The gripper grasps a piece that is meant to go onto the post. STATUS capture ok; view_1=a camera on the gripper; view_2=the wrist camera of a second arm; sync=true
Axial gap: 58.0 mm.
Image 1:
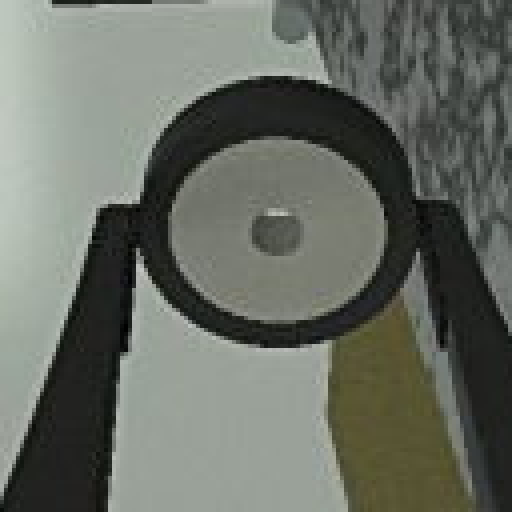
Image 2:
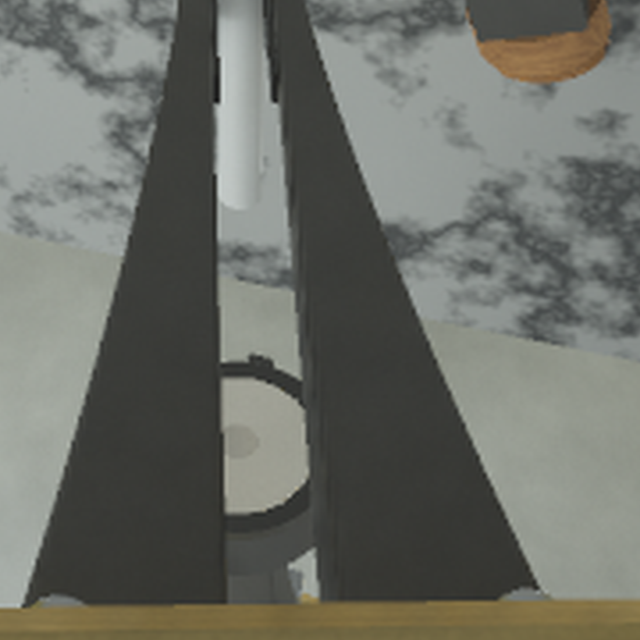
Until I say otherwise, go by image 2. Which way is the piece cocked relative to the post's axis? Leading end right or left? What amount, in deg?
0 deg
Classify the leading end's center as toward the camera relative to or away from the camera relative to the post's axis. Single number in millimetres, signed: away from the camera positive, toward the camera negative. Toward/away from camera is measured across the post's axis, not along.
-1
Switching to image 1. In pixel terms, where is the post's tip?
(291, 25)
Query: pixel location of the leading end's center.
(278, 194)
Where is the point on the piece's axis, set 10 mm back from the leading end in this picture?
(277, 232)
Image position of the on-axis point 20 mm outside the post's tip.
(290, 74)
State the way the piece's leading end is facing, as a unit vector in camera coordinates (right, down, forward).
[0.05, -0.42, 0.91]
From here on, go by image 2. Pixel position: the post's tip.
(240, 194)
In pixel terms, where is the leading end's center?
(237, 441)
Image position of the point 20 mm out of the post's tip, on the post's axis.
(240, 283)
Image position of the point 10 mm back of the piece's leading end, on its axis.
(237, 478)
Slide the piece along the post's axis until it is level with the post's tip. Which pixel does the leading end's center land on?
(237, 200)
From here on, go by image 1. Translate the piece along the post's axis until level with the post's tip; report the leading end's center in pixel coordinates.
(283, 26)
